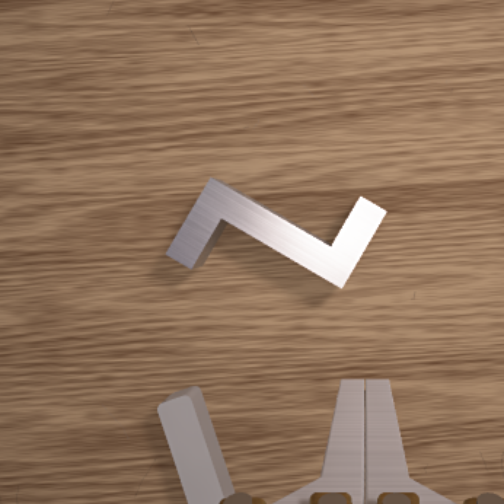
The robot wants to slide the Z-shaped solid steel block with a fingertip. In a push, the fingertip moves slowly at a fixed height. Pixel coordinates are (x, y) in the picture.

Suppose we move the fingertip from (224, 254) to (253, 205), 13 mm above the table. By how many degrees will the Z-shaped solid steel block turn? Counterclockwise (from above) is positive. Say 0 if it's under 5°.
-19
